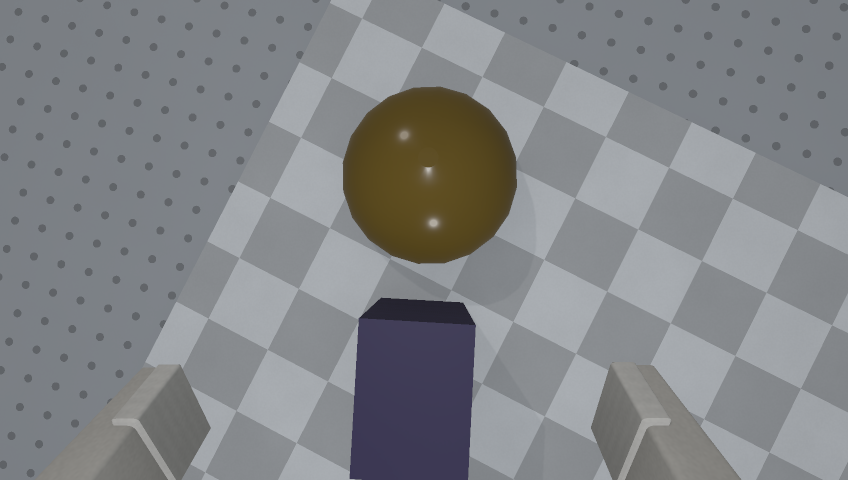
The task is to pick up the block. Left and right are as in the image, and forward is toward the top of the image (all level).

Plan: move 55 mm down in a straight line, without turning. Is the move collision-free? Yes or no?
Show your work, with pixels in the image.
Path of the gripper's tip: (395, 396) to (409, 341)
Height above the table: 66 mm to 12 mm
Nothing is in the way.
Answer: Yes
